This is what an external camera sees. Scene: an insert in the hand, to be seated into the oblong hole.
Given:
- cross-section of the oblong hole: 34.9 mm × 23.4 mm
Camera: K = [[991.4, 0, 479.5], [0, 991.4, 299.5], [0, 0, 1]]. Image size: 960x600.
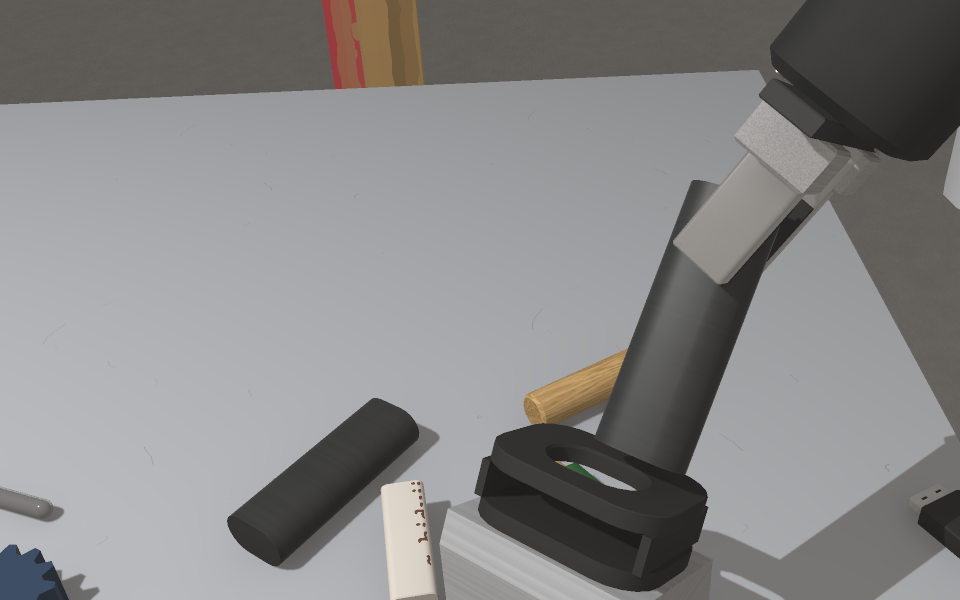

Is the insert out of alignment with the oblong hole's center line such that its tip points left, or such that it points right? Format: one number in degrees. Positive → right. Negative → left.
-5.4
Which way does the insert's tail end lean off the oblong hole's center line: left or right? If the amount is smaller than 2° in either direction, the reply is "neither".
Right
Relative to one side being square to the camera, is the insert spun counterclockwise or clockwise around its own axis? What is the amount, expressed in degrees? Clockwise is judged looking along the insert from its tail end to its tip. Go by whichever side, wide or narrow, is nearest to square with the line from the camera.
16.6° clockwise
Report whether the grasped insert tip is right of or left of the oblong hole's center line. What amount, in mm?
12 mm right
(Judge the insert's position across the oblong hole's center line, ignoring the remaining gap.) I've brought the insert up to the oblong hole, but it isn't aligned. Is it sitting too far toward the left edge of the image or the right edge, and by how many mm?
The right edge, 12 mm
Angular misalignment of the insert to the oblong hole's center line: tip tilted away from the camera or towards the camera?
Towards
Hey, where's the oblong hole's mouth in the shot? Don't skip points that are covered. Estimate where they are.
(597, 465)
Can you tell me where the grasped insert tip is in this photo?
(639, 455)
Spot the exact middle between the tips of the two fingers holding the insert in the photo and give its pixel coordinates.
(717, 260)
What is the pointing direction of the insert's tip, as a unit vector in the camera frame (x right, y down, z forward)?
[-0.35, 0.94, 0.01]
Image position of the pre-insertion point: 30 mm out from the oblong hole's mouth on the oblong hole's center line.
(621, 379)
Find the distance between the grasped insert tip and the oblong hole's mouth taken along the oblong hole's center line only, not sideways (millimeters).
7
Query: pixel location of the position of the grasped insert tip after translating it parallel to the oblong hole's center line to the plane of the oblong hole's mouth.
(633, 475)
